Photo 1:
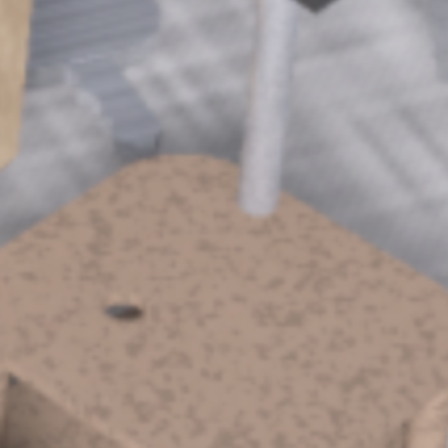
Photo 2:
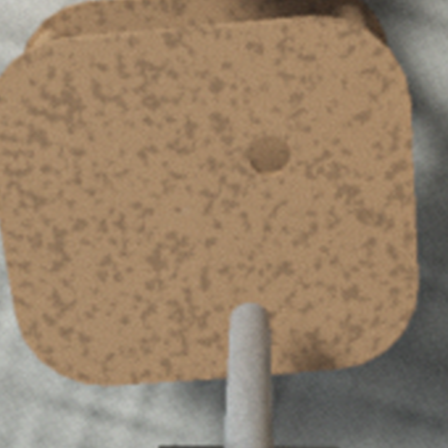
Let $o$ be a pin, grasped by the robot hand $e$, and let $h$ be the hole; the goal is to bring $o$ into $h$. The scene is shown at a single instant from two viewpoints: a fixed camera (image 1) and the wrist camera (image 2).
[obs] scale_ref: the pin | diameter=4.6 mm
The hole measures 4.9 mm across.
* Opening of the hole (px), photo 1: (124, 306)
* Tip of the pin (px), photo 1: (257, 202)
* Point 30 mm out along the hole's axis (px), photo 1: (141, 87)
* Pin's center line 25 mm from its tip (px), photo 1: (276, 19)
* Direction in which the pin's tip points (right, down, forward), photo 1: [-0.09, 0.79, 0.61]
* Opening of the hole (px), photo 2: (270, 156)
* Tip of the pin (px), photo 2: (250, 320)
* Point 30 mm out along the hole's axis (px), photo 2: (273, 254)
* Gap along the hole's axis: 7.1 mm
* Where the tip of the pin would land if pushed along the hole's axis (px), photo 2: (250, 295)
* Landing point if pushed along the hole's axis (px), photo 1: (252, 251)
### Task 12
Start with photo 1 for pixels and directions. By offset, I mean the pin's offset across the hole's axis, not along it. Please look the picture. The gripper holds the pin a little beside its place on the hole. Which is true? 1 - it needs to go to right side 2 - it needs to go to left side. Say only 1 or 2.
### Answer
2
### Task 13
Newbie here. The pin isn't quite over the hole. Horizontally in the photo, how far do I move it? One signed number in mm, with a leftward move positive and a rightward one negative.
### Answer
+13.4 mm
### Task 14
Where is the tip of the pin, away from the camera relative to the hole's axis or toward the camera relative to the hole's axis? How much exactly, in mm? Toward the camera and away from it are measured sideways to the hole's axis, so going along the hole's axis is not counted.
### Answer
Away, 11.2 mm
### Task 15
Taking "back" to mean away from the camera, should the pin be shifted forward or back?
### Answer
forward
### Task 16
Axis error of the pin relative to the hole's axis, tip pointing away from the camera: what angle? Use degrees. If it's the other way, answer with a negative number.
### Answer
0
